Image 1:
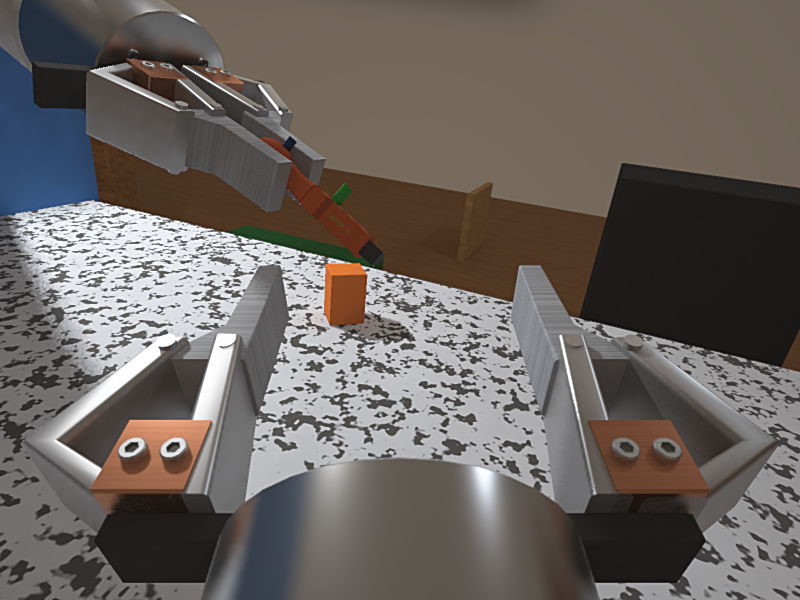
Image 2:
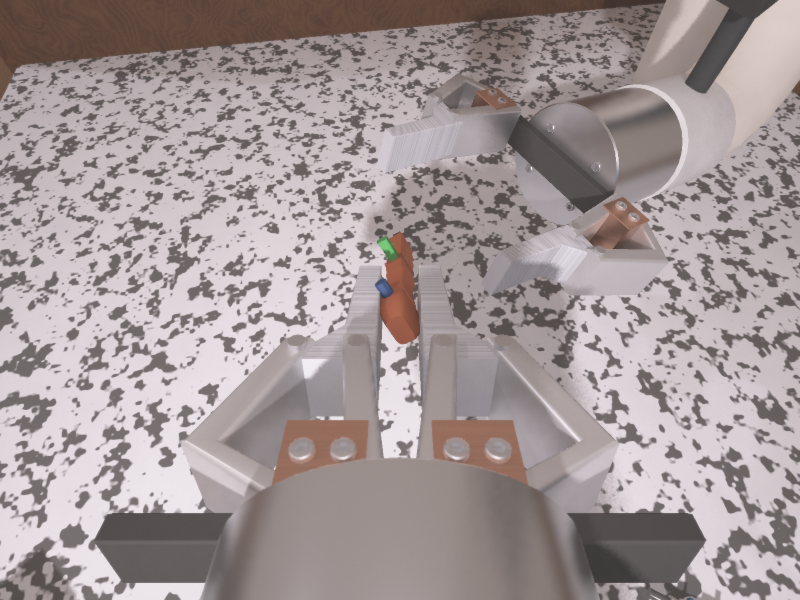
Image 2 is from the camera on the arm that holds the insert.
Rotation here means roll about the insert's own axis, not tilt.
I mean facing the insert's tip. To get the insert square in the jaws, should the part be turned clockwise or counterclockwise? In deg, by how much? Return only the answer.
counterclockwise, 30°

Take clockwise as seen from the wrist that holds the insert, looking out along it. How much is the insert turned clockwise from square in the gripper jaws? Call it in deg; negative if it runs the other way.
-30

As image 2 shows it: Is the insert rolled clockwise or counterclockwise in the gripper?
counterclockwise

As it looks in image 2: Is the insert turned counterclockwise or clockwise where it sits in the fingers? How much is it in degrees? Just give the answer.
counterclockwise, 30°
